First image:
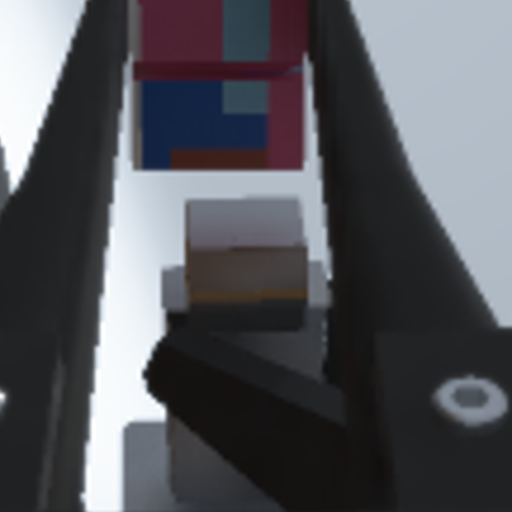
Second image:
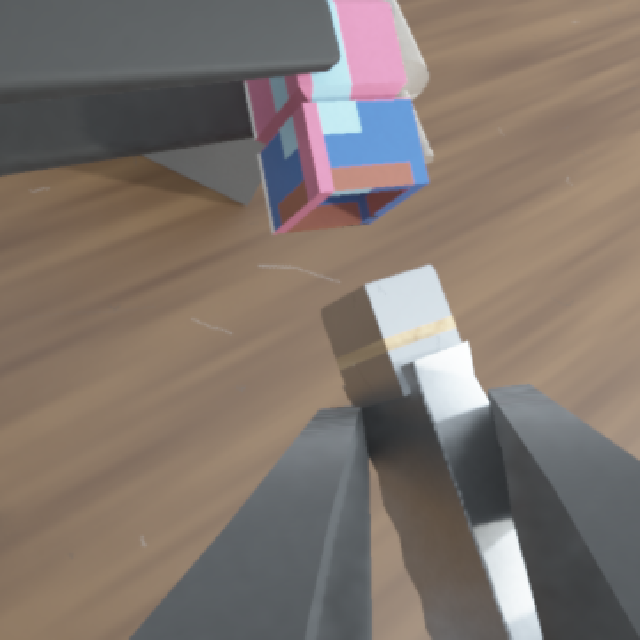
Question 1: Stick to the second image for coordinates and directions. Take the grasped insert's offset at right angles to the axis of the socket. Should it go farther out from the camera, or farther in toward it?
Farther out from the camera, 3 mm.
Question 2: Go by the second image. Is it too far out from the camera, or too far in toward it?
Too far in toward the camera, 3 mm.
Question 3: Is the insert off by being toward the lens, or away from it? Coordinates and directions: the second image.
Toward the lens, 3 mm.
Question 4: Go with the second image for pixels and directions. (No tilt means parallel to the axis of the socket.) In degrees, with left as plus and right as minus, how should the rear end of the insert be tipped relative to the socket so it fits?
+8°
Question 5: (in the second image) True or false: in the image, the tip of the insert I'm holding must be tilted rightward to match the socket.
True
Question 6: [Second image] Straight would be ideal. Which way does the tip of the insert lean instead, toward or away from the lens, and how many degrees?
Toward the lens, 3°
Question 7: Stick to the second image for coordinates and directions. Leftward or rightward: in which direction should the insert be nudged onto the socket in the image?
Leftward
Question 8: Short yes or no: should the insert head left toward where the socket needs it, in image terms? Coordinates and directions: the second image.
Yes
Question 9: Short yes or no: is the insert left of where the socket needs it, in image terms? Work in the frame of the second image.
No
